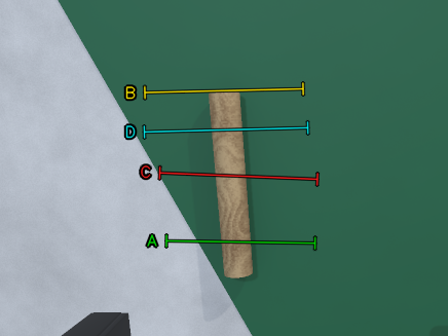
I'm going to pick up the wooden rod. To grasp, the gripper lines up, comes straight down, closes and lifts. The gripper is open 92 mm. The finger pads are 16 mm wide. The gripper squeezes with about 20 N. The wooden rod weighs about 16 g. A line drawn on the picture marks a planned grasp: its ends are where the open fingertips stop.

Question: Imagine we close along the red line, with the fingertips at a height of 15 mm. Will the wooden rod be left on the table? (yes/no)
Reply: yes
